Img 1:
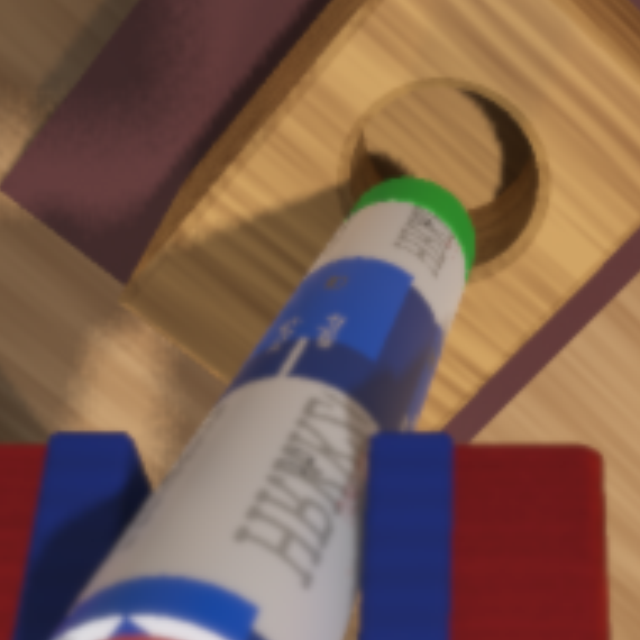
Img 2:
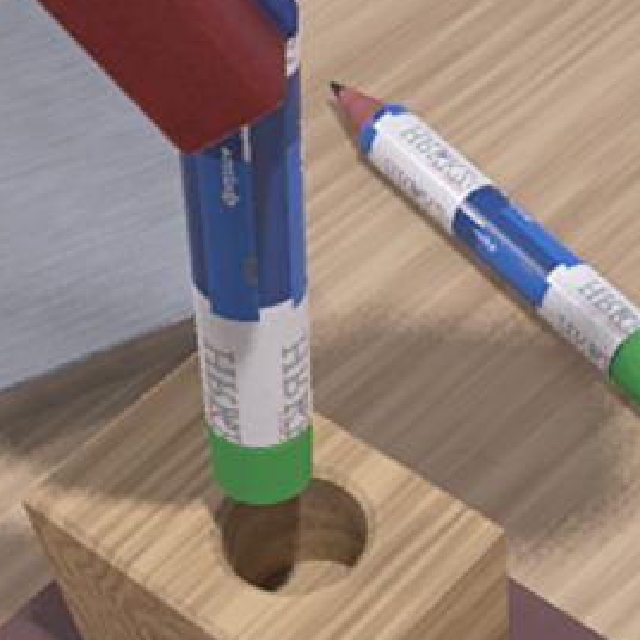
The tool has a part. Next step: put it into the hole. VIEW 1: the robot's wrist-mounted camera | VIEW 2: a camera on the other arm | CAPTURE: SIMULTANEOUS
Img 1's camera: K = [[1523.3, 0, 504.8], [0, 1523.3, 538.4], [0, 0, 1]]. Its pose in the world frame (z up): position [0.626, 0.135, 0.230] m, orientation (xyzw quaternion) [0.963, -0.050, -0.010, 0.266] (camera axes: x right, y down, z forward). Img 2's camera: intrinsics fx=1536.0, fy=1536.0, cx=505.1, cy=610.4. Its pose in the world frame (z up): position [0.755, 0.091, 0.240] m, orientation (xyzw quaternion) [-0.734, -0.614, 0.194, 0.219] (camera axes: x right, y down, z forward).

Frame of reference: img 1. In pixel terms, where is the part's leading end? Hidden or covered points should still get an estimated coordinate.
(411, 240)

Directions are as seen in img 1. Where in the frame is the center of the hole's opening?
(443, 186)

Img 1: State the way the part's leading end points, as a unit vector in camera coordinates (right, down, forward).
[0.07, -0.43, 0.90]

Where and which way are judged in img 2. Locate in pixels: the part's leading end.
(263, 472)

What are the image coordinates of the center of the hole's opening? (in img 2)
(293, 528)

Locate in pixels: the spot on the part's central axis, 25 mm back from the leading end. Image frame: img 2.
(254, 339)

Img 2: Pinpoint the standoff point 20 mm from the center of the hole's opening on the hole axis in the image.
(274, 439)

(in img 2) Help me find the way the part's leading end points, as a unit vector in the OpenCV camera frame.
[-0.07, 0.63, 0.78]

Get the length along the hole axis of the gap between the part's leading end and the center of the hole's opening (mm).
9

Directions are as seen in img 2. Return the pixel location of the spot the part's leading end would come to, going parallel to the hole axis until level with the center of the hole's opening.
(272, 511)

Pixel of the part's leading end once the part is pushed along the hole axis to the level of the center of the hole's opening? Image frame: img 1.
(415, 212)

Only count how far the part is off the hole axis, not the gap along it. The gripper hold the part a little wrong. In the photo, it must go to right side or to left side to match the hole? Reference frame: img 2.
Right side

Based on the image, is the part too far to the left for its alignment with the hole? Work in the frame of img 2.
Yes

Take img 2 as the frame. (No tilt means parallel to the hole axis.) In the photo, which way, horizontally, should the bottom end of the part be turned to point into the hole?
Right

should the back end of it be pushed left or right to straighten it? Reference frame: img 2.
left

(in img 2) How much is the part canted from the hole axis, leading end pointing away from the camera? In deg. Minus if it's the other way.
-3

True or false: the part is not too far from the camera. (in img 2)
False

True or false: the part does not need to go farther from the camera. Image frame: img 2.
True

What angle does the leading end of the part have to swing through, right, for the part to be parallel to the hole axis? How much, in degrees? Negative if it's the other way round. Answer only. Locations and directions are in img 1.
-5

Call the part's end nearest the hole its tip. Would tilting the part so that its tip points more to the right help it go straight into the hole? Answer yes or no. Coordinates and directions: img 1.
no
